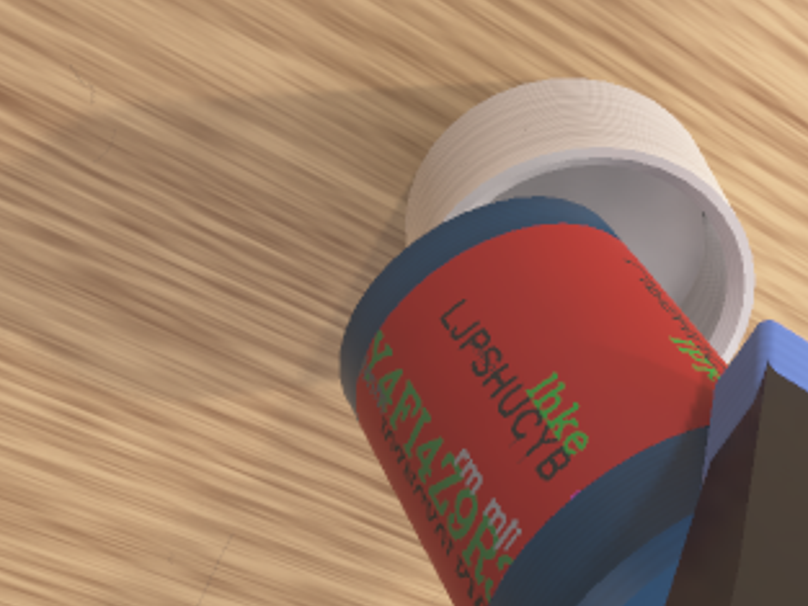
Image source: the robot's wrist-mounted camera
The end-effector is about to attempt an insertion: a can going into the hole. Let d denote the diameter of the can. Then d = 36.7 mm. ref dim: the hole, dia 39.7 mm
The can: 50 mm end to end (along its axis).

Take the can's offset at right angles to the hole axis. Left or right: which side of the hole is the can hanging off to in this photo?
left

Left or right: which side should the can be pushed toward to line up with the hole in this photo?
right

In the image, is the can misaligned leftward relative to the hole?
Yes

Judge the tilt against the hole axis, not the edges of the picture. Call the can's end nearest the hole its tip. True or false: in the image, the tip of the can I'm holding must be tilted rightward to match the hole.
True

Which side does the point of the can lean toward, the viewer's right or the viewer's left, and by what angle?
The viewer's left, 18°

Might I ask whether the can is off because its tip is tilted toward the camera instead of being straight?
Yes

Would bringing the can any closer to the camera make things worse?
Yes

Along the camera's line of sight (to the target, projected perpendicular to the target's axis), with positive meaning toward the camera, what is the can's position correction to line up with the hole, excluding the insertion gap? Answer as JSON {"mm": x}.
{"mm": -9.6}
